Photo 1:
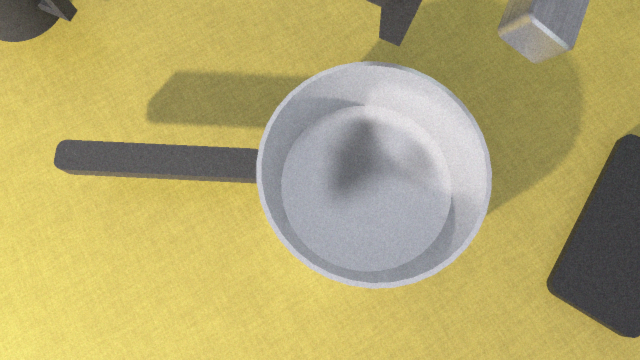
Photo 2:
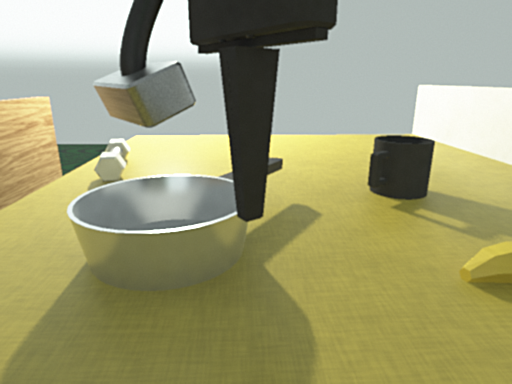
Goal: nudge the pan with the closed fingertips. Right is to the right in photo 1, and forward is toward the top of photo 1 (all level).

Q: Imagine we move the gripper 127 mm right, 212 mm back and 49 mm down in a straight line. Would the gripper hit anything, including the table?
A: Yes.
